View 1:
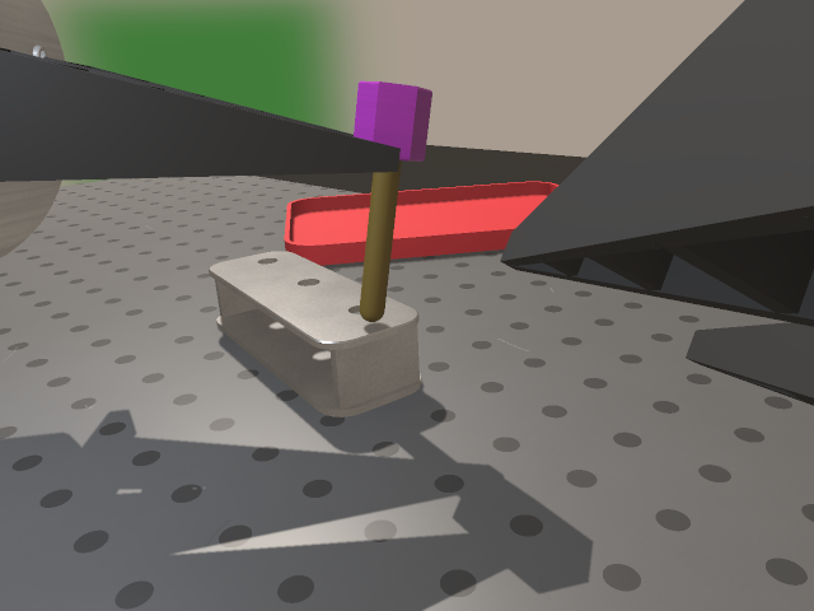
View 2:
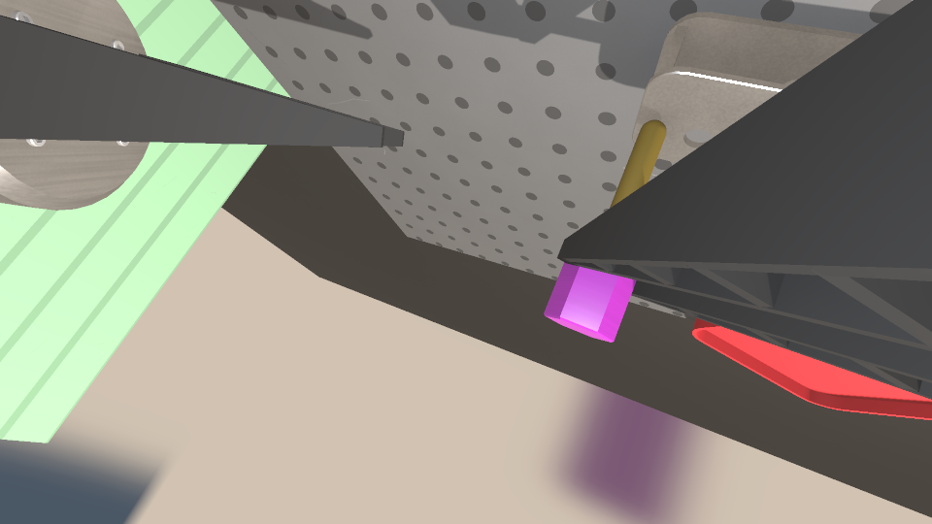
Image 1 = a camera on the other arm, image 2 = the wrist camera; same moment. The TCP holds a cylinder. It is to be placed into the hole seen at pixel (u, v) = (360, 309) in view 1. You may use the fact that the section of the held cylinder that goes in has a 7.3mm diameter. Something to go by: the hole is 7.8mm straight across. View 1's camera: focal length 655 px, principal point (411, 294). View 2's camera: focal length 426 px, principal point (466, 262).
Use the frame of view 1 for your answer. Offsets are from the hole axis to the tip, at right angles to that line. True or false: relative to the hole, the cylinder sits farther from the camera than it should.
False
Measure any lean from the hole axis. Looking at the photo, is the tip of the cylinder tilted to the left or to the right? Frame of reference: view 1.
To the left.
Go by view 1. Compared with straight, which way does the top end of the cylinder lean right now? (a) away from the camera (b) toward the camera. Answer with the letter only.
a
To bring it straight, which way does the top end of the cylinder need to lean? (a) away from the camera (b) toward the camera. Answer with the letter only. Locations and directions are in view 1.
b
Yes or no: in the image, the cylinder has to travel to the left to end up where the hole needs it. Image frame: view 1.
Yes
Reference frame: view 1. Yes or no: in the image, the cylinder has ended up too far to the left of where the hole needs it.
No
